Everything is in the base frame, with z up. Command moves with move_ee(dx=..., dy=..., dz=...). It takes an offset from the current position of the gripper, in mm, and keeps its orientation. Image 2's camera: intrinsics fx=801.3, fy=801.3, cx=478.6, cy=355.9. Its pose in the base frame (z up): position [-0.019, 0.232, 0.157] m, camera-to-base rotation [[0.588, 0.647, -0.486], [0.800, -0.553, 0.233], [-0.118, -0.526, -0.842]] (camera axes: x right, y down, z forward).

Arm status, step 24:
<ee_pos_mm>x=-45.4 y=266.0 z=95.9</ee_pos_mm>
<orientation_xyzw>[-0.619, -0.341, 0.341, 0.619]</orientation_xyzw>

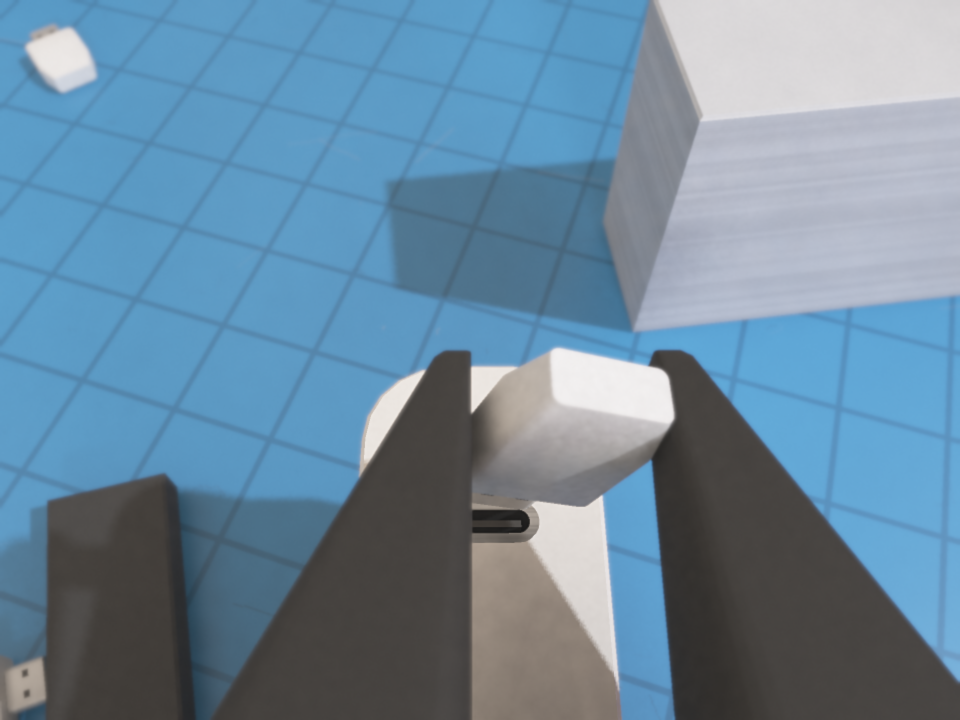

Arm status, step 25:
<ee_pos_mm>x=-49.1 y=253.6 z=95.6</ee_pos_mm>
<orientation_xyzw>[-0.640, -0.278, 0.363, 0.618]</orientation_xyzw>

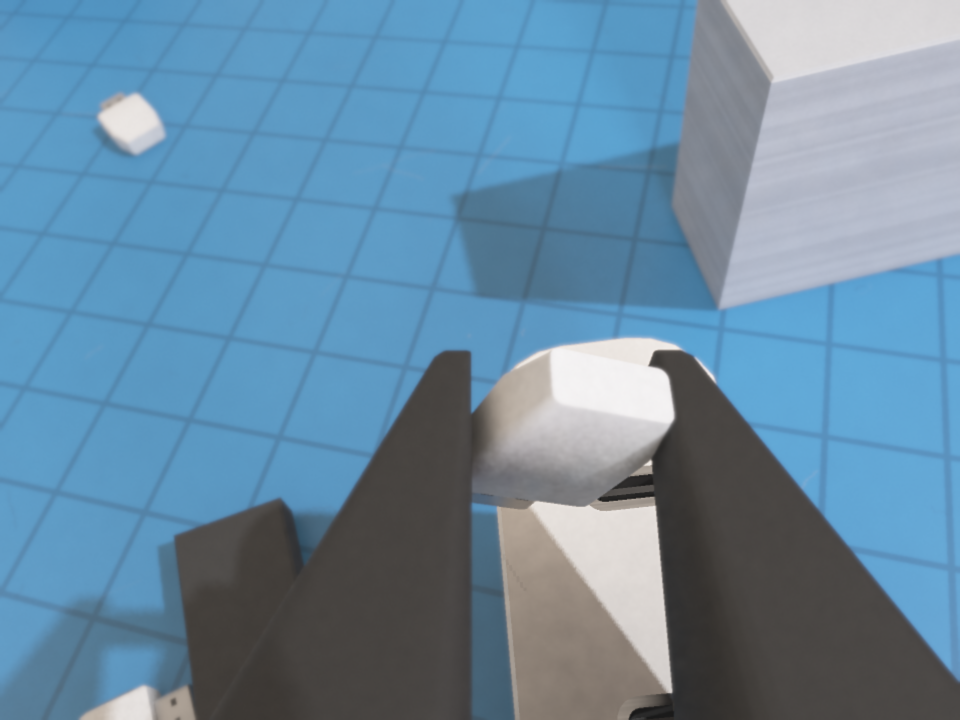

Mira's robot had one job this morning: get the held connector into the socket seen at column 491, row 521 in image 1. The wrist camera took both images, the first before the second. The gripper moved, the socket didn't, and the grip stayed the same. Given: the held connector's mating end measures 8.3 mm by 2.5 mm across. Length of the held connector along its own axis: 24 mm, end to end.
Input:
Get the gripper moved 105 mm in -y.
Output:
move_ee(dx=0.0, dy=-105.0, dz=0.0)

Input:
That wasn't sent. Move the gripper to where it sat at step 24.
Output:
move_ee(dx=3.7, dy=12.4, dz=0.3)
